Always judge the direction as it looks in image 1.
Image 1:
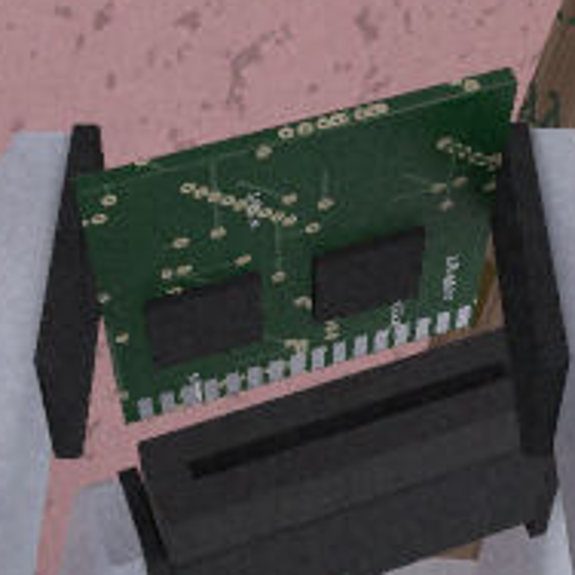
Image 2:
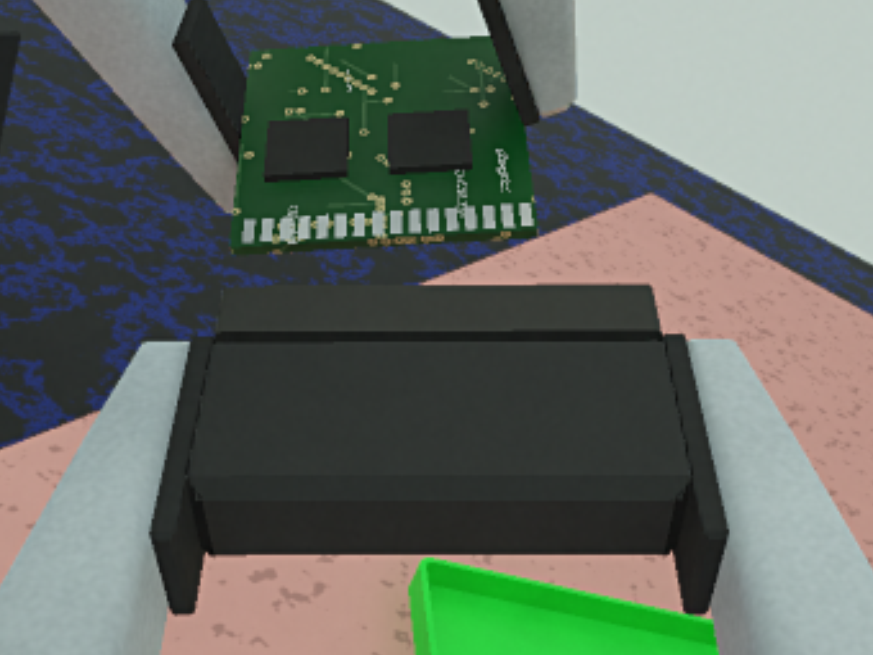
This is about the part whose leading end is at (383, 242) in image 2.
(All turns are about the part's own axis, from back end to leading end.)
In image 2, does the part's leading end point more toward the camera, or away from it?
toward
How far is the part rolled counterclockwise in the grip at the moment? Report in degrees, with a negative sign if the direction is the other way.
17.8
